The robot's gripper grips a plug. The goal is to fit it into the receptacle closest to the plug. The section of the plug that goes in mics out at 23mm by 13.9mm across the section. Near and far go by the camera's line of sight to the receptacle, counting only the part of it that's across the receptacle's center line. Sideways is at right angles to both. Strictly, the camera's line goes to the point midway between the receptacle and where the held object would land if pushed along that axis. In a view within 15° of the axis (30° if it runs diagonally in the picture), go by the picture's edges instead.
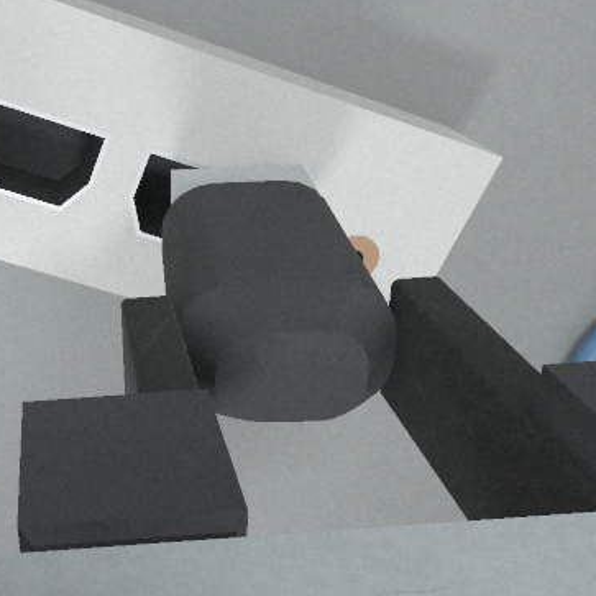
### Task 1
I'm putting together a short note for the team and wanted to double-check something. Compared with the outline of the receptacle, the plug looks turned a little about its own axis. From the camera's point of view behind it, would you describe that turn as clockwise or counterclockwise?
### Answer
Counterclockwise
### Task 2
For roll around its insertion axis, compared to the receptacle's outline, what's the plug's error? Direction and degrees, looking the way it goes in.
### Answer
Counterclockwise 22°
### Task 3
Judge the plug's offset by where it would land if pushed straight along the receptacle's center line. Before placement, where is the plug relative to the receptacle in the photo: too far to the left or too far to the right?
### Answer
It's too far to the right.
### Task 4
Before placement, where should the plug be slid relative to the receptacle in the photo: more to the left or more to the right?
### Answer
It should be slid more to the left.
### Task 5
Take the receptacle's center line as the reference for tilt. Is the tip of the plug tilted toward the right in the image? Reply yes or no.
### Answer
yes
